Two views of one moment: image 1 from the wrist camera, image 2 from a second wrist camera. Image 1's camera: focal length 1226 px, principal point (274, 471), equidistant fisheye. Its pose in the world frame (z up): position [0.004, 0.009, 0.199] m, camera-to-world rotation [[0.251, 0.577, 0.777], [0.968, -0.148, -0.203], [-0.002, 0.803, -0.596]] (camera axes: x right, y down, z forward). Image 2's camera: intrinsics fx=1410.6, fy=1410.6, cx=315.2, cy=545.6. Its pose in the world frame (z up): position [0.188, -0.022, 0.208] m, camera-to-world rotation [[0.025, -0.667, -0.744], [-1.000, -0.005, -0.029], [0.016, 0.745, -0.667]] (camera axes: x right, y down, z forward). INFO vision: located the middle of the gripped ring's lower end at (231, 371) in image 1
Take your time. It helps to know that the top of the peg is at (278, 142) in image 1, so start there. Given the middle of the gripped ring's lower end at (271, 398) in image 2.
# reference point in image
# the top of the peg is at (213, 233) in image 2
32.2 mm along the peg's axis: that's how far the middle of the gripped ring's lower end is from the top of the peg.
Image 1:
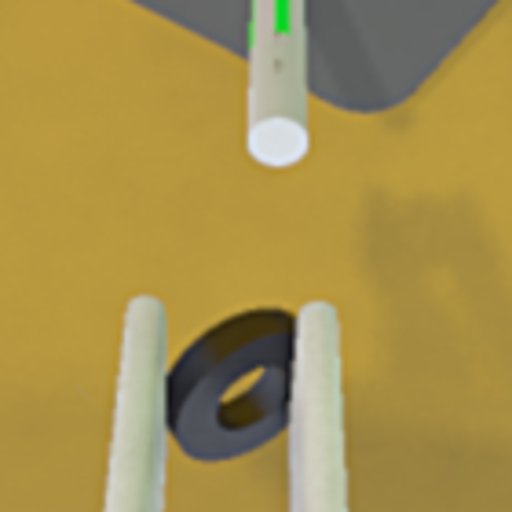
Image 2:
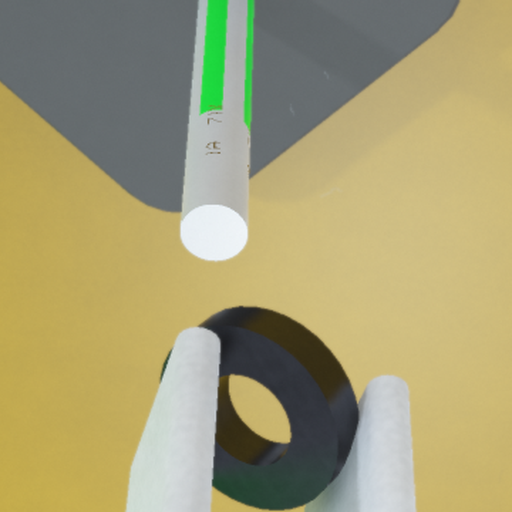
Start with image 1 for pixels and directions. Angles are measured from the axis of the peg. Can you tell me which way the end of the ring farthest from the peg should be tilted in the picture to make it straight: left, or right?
Left
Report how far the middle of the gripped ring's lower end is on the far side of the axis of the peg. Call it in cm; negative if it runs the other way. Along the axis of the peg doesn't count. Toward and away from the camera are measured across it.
+0.64
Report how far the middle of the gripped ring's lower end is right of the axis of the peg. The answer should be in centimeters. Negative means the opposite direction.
-0.49
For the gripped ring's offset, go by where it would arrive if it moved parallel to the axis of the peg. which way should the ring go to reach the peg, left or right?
right
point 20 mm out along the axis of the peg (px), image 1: (278, 252)
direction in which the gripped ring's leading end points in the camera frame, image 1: [-0.52, -0.70, 0.48]
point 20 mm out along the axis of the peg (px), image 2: (207, 352)
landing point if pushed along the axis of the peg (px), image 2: (272, 196)
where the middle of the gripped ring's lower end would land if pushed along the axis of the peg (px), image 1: (238, 180)
